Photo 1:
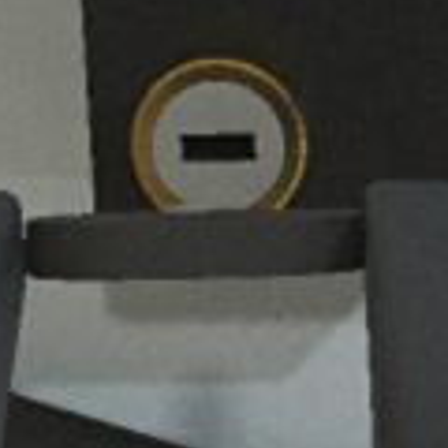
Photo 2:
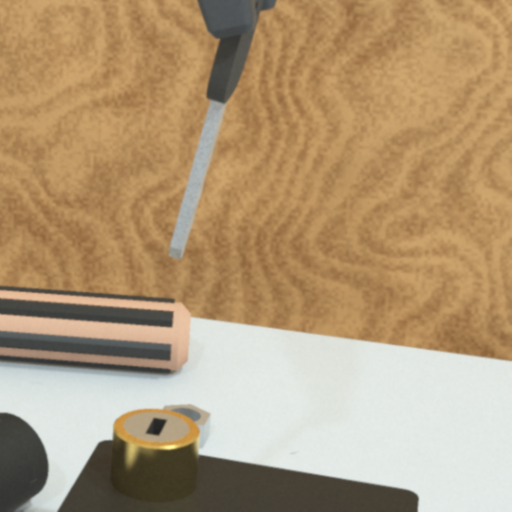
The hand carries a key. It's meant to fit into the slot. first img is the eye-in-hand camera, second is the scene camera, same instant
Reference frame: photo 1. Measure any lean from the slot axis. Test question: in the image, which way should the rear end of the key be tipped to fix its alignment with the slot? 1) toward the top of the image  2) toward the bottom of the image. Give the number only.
2

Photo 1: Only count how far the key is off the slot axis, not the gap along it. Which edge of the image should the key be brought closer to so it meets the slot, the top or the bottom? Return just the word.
bottom

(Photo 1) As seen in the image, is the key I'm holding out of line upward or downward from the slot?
upward

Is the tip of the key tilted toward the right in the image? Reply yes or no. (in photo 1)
no

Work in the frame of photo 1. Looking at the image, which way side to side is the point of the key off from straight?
Left

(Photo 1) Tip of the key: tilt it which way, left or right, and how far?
3° to the right

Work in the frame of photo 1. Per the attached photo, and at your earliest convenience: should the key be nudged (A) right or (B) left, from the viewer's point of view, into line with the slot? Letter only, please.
B
